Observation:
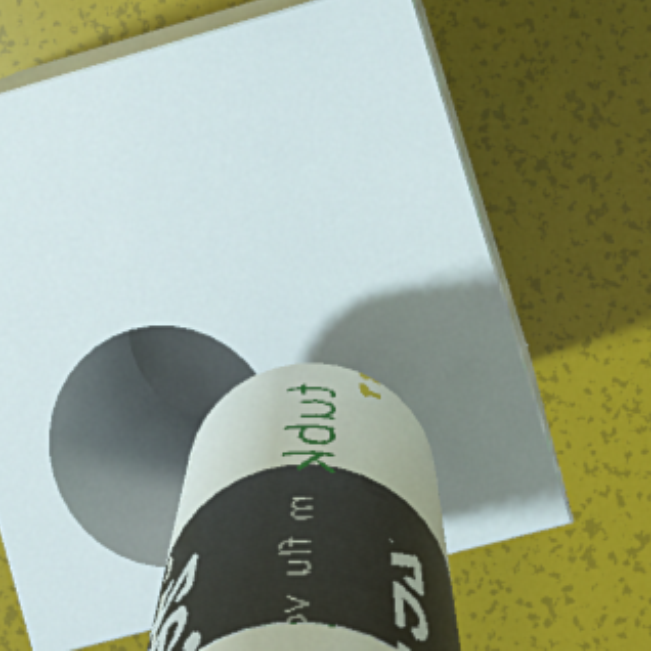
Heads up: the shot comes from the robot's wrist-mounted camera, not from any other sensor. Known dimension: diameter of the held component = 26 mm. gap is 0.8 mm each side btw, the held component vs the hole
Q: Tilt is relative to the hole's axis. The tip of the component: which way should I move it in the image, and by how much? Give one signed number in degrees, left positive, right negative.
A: -6°
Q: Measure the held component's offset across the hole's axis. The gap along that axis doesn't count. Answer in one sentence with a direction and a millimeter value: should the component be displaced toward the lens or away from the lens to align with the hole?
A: It should be displaced 8 mm away from the lens.
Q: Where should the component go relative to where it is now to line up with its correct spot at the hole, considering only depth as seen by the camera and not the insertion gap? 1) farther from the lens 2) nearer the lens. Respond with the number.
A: 1
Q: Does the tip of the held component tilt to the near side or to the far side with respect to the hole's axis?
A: near side
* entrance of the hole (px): [164, 445]
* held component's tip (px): [311, 478]
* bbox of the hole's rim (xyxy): [49, 326, 282, 566]
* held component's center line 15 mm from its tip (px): [307, 592]
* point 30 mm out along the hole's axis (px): [80, 631]
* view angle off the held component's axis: 36°
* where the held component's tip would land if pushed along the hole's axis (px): [319, 432]
